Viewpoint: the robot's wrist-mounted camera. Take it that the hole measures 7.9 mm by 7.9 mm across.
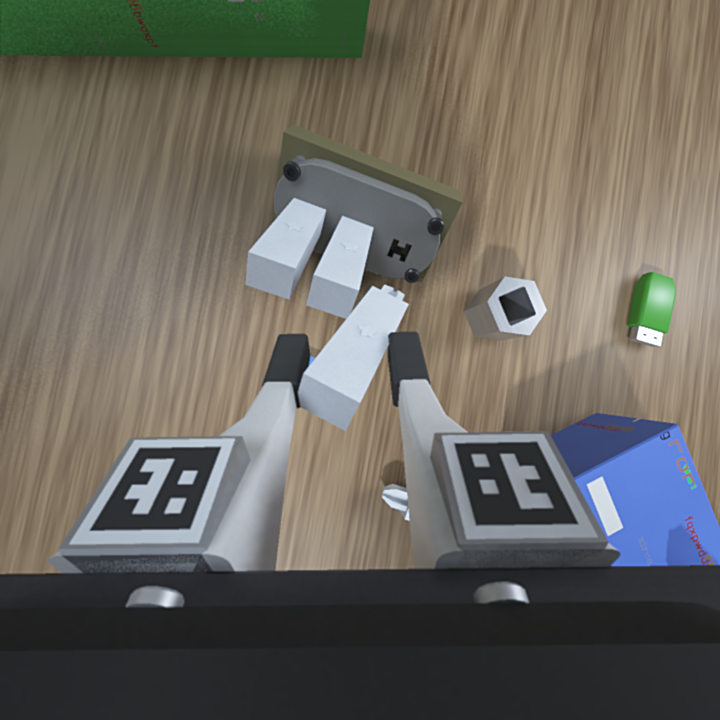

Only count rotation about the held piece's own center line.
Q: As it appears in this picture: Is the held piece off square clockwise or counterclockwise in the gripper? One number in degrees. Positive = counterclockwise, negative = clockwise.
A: -20
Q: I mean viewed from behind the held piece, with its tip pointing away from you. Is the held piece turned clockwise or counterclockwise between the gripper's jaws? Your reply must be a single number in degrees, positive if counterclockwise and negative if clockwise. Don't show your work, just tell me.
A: -20
